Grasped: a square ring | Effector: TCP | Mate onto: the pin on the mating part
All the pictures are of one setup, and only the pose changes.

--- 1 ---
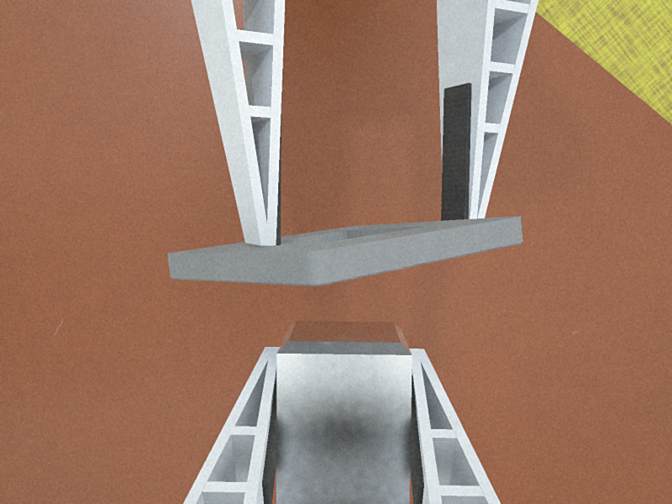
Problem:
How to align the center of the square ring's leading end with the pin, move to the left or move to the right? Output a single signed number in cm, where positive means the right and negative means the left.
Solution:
0.07
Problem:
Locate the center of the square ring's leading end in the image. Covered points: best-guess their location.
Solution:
[341, 261]

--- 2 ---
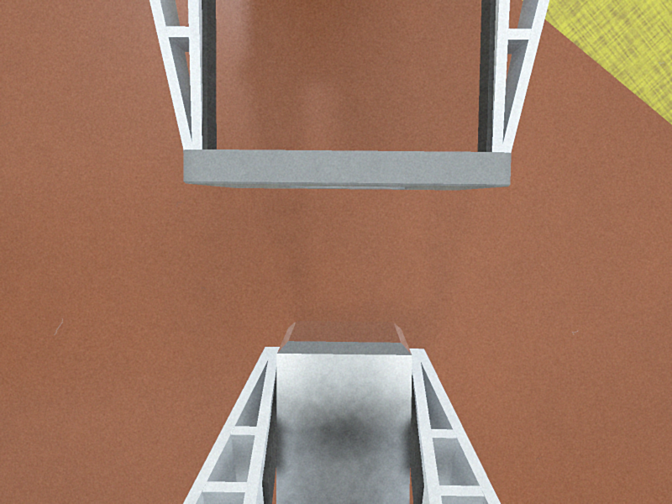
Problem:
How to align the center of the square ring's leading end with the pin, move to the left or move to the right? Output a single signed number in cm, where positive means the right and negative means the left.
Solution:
0.00
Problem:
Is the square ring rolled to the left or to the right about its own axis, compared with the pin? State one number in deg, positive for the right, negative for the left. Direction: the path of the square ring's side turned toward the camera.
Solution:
0
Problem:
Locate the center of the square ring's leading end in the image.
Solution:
[346, 187]

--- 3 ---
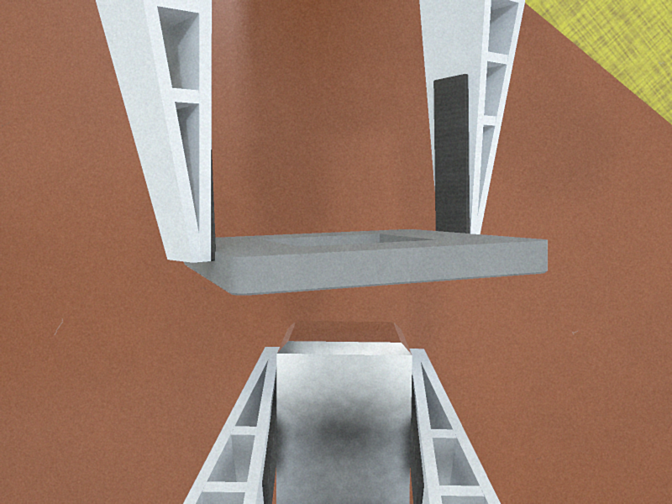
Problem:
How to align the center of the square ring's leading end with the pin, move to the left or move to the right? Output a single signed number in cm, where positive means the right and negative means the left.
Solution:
0.00
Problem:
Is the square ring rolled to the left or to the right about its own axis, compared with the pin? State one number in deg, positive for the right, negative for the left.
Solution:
21
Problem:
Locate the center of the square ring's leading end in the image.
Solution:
[345, 268]

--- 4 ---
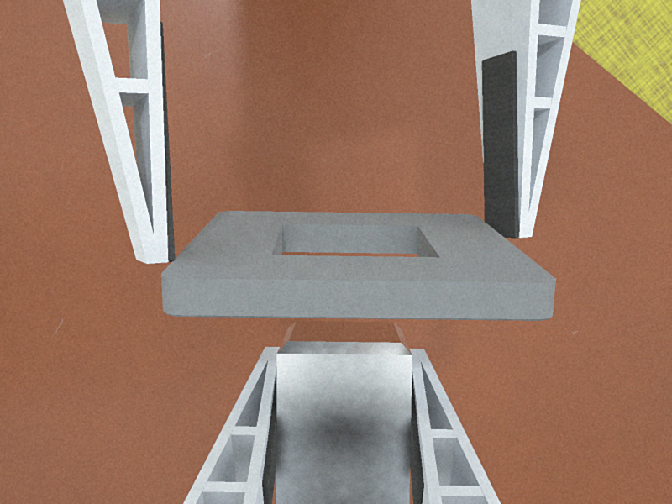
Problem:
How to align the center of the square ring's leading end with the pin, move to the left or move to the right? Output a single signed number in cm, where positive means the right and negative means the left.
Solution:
-0.12
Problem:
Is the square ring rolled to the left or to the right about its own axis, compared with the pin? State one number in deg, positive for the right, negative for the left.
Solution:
2
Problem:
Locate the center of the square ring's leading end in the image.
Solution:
[352, 269]

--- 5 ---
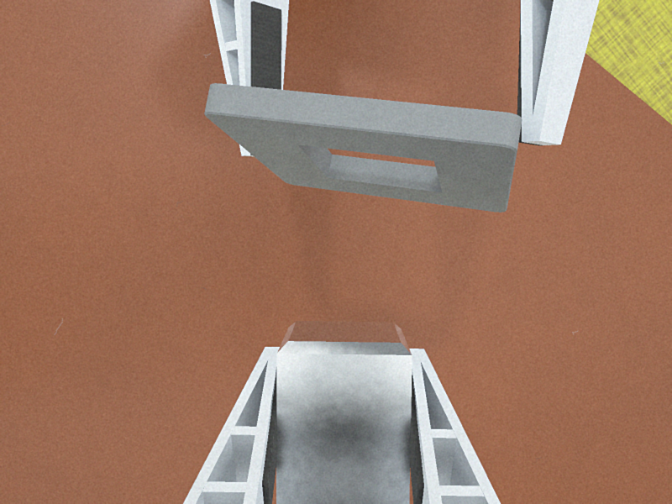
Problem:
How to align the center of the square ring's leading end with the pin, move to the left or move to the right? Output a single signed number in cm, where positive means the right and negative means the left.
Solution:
-0.54
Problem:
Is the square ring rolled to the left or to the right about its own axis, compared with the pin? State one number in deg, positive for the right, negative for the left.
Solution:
-12
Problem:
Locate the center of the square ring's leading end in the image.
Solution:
[374, 170]

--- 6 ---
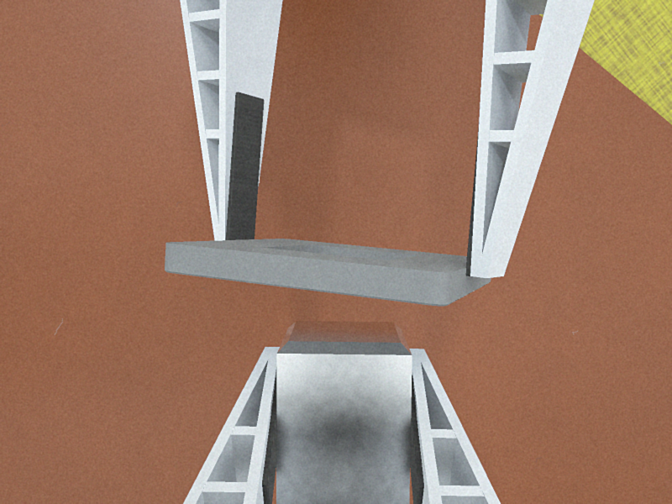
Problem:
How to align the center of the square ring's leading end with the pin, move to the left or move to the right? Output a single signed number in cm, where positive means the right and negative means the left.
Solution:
0.03
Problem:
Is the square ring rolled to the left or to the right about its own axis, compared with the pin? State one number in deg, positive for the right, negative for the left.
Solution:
-20
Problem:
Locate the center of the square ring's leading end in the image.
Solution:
[343, 277]

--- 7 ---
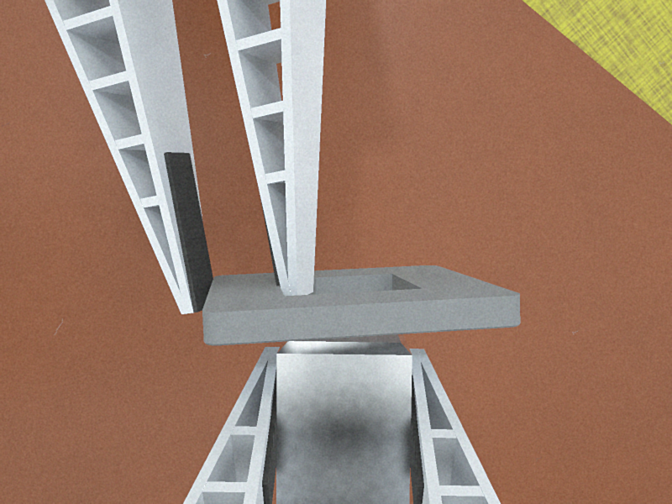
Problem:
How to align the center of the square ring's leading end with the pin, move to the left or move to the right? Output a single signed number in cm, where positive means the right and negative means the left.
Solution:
0.00
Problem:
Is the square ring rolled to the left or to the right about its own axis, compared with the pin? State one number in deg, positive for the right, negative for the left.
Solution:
9
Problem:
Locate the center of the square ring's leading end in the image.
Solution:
[344, 310]

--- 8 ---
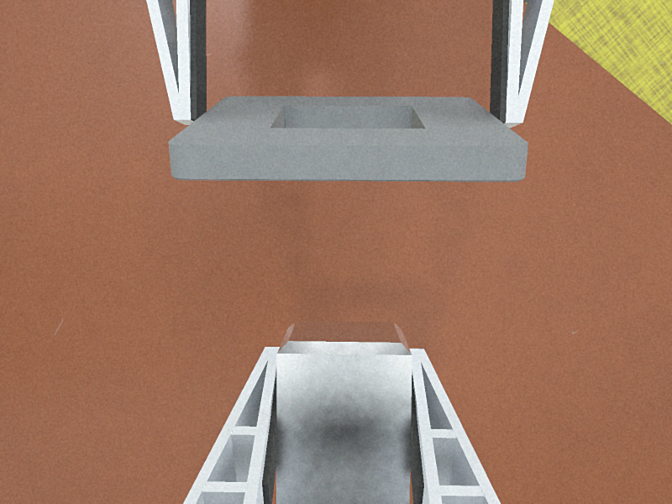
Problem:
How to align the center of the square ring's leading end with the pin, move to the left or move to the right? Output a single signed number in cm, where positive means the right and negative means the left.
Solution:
-0.01
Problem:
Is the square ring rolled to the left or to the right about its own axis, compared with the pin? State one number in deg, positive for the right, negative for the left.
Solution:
0
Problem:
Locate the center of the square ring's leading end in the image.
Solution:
[347, 145]
